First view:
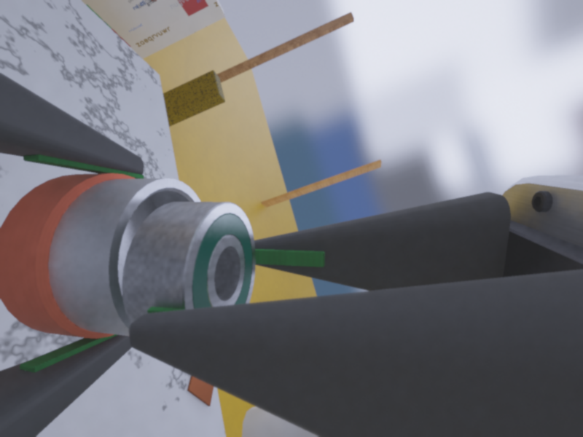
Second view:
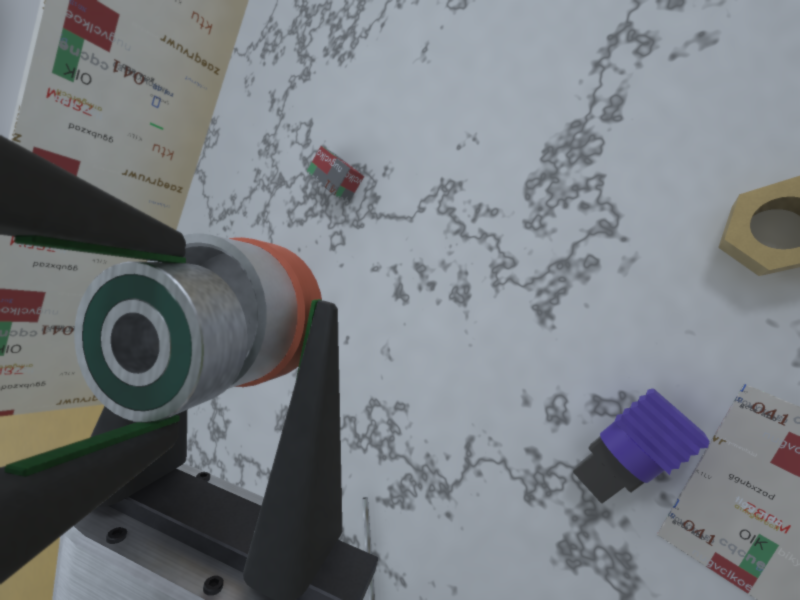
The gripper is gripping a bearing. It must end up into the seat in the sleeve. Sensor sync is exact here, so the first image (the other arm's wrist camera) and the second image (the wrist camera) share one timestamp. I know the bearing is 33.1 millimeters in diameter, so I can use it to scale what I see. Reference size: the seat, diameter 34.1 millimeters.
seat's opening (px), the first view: (173, 255)
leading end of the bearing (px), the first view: (179, 269)
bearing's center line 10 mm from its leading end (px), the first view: (215, 272)
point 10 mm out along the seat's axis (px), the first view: (208, 257)
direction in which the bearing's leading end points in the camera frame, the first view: [-0.96, -0.02, 0.26]
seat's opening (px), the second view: (195, 314)
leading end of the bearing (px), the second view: (186, 333)
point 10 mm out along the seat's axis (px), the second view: (161, 315)
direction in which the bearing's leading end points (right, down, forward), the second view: [0.25, -0.06, 0.97]
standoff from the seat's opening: 4.4 mm
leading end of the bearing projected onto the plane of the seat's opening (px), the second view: (200, 332)
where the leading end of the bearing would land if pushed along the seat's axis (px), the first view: (163, 268)
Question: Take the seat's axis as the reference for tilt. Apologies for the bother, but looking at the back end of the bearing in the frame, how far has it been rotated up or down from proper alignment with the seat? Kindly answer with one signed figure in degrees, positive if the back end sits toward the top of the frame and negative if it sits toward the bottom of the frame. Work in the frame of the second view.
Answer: -3°
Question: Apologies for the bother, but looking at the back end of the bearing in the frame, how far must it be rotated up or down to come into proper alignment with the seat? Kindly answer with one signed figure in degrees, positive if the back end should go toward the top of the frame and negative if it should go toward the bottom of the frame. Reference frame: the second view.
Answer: +3°
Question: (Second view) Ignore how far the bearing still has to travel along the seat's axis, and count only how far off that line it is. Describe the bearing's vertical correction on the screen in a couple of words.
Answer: Move it up
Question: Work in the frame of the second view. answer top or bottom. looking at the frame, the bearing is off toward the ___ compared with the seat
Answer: bottom
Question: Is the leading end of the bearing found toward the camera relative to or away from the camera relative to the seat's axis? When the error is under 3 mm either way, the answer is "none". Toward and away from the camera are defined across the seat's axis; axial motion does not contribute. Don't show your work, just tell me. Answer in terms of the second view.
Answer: none
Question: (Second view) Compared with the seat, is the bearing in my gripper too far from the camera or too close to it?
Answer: It's too close to the camera.
